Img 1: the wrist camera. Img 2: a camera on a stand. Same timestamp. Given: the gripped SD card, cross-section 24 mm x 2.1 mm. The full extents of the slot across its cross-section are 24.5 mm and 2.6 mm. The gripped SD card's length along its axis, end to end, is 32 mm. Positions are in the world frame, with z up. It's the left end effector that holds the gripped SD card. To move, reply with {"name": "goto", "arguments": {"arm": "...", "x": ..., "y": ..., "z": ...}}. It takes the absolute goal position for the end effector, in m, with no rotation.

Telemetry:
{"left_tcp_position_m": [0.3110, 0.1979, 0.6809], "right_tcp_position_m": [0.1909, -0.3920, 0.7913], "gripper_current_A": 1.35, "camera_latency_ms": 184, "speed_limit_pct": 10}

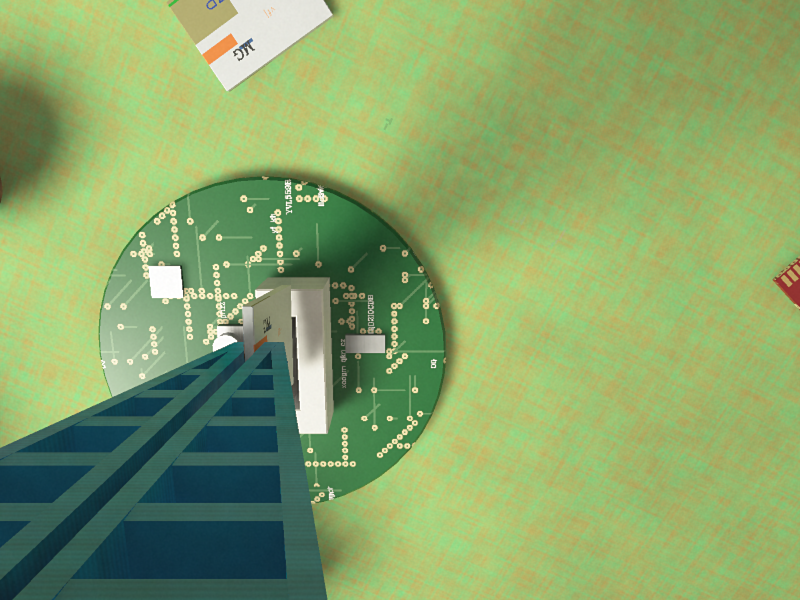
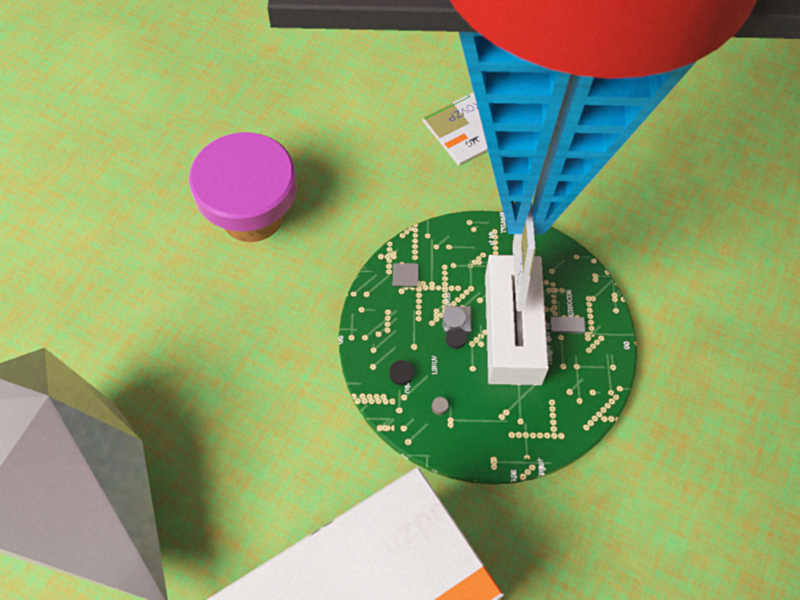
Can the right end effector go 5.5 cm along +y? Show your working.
Now at [0.1909, -0.3920, 0.7913]
Move by [0.0000, 0.0550, 0.0000]
x: 0.1909 + 0.0000 = 0.1909
y: -0.3920 + 0.0550 = -0.3370
z: 0.7913 + 0.0000 = 0.7913
Answer: {"name": "goto", "arguments": {"arm": "right", "x": 0.1909, "y": -0.3370, "z": 0.7913}}
